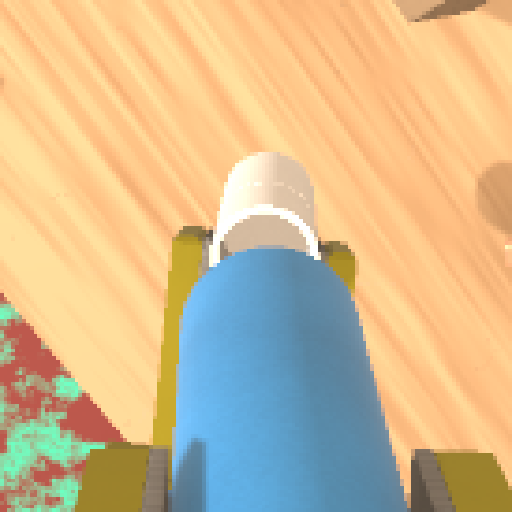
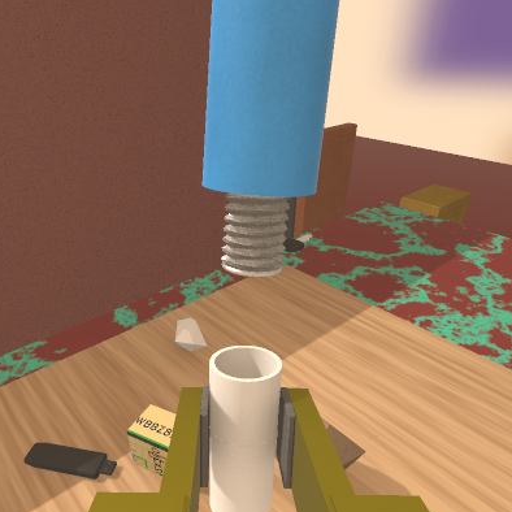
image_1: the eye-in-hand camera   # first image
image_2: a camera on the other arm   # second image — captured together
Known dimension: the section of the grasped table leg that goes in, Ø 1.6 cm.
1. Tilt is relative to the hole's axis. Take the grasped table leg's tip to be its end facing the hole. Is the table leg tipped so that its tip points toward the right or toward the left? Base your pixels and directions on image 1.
Its tip points toward the left.
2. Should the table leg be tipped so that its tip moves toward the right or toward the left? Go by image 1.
Its tip should move toward the right.
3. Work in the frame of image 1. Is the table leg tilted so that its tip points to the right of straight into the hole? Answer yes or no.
no
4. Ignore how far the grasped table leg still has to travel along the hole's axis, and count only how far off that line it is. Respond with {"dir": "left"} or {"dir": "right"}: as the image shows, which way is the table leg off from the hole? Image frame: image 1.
{"dir": "right"}
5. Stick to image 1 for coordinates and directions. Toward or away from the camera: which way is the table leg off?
Toward the camera
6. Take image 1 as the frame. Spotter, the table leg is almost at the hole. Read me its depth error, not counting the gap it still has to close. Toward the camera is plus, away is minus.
+1.6 mm
